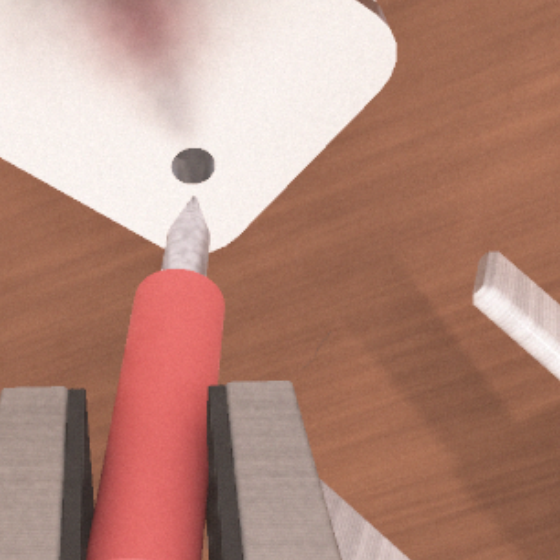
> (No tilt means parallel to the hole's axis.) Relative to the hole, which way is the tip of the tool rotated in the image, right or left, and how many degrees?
Right, 9 degrees

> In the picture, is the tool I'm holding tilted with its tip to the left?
No

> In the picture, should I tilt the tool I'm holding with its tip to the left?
Yes
